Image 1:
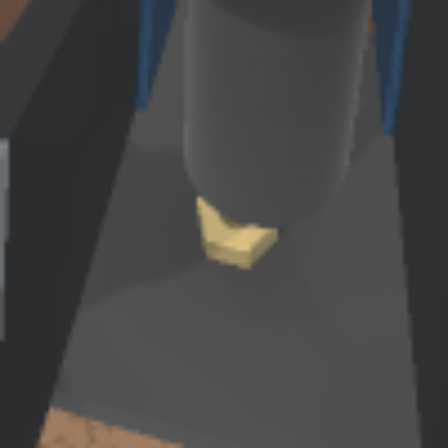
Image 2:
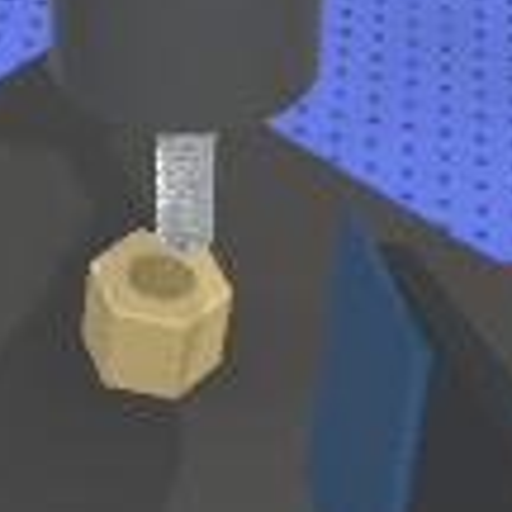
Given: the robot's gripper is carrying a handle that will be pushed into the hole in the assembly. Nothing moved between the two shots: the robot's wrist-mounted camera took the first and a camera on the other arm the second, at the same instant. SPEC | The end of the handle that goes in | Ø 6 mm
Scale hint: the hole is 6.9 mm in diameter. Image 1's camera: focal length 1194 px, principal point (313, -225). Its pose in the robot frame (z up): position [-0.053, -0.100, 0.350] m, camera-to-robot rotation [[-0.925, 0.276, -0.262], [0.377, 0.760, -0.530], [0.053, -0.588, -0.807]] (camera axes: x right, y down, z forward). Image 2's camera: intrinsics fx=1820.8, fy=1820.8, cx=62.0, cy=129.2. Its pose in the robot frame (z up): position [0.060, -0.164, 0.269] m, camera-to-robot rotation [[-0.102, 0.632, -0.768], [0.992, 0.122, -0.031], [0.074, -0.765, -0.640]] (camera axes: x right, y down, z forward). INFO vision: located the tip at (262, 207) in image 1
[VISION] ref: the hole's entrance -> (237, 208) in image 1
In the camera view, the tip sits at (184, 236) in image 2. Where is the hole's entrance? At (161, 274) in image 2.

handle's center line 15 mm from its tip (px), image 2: (185, 117)
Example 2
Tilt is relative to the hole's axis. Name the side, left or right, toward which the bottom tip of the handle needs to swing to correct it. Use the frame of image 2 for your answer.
left
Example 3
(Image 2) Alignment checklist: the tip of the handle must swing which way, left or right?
left
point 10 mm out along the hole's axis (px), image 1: (237, 190)
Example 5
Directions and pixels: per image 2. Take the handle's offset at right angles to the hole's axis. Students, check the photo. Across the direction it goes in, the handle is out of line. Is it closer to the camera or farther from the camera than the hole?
Farther
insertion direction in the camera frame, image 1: [-0.05, 0.59, 0.81]
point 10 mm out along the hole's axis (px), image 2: (172, 202)
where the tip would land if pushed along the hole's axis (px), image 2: (182, 251)
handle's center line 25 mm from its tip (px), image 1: (268, 138)
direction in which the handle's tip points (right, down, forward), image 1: [-0.06, 0.69, 0.72]
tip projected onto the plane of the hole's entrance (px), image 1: (262, 211)
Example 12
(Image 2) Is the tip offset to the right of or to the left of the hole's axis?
right
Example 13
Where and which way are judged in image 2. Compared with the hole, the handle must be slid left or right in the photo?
Left
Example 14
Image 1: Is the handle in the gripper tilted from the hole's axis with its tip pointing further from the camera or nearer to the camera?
nearer
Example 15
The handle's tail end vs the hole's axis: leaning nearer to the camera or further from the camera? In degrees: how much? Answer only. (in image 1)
8 degrees further
